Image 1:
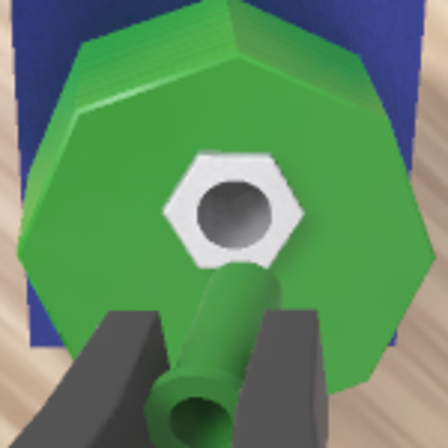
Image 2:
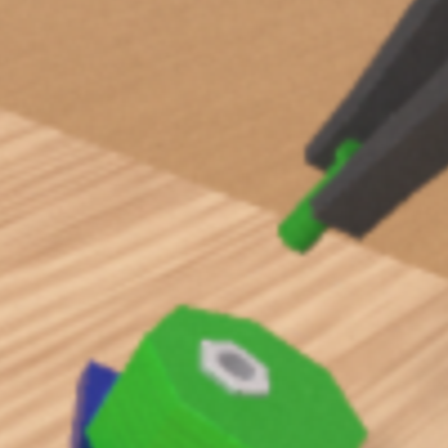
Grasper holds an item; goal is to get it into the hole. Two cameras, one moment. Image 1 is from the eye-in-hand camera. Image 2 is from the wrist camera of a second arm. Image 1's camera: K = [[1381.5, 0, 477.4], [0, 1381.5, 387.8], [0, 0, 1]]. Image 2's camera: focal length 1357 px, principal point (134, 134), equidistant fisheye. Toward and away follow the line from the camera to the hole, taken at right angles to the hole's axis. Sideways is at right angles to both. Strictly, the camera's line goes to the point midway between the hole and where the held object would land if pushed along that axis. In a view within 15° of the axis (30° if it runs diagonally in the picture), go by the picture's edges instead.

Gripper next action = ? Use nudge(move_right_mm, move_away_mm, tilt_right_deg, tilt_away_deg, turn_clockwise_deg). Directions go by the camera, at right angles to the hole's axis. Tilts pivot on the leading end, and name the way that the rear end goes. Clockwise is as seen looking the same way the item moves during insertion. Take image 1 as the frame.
nudge(0.3, 5.2, 15, -4, 0)
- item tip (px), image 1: (245, 293)
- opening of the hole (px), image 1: (234, 215)
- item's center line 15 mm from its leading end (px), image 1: (221, 364)
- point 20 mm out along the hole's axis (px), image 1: (244, 275)
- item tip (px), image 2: (293, 238)
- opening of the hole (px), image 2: (236, 365)
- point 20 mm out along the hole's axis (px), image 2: (278, 299)
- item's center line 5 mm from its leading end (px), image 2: (306, 224)
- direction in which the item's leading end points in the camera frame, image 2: [-0.52, 0.65, 0.55]
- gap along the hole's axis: 35.6 mm
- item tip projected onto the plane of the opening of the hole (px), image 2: (217, 359)
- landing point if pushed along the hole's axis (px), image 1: (227, 181)
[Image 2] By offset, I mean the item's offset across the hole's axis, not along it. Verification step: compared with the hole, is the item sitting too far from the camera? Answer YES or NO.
NO
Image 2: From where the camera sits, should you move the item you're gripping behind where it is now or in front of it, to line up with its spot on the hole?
Behind
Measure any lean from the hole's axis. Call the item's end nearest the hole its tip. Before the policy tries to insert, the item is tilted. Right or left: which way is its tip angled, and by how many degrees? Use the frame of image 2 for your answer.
Left, 10.0 degrees
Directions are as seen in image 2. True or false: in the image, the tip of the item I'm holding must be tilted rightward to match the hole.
True
